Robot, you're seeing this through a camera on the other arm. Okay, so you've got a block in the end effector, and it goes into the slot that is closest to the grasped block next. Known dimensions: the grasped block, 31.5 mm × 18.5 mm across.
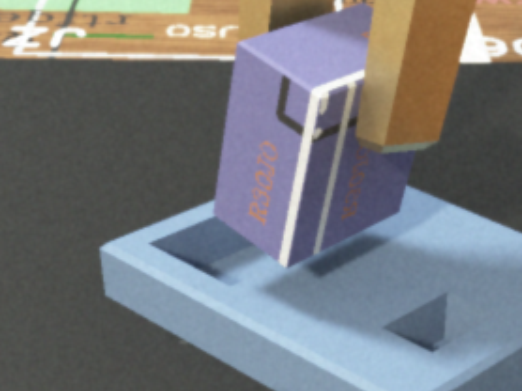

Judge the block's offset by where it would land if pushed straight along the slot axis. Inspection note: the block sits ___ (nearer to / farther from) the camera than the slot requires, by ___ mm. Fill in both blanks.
Nearer to, 13.1 mm
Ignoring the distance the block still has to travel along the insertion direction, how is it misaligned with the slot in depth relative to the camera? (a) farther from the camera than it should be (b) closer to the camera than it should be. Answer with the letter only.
b
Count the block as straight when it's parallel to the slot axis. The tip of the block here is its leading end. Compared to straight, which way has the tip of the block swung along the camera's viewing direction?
Away from the camera
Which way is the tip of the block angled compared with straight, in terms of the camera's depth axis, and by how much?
Away from the camera, 9°
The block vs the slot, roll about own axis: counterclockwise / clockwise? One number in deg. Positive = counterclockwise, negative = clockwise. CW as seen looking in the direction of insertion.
3
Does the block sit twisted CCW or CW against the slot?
It sits twisted 3° CCW.
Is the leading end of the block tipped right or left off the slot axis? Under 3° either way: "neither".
left
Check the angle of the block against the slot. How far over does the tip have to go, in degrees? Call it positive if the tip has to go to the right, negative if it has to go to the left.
+10°
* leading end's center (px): (308, 215)
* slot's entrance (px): (258, 233)
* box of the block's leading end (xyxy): [216, 168, 394, 268]
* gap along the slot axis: 10.3 mm
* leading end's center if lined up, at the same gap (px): (257, 185)
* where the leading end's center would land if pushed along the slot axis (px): (308, 265)
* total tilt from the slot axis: 13°
